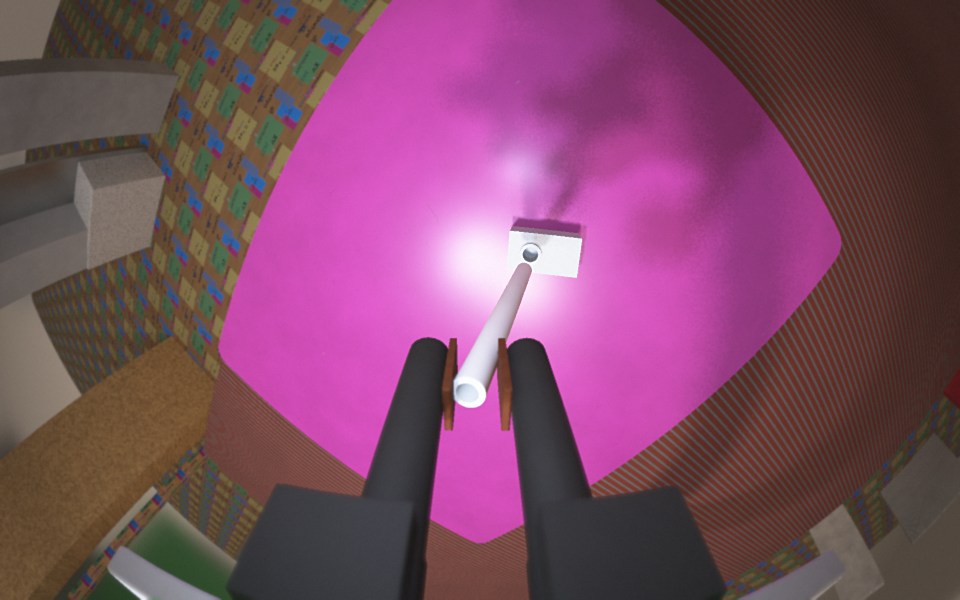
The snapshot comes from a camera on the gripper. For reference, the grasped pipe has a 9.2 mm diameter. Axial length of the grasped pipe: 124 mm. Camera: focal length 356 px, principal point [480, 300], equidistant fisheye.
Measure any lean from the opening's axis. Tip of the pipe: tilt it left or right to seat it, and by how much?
Left by 4.2°

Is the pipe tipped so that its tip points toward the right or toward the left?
Its tip points toward the right.

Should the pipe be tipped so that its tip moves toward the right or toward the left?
Its tip should move toward the left.

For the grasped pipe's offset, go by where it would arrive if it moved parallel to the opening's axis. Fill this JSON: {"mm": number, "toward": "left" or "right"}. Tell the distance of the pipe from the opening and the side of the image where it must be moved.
{"mm": 2.9, "toward": "right"}

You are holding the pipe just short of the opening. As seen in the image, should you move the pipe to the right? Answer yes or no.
Yes
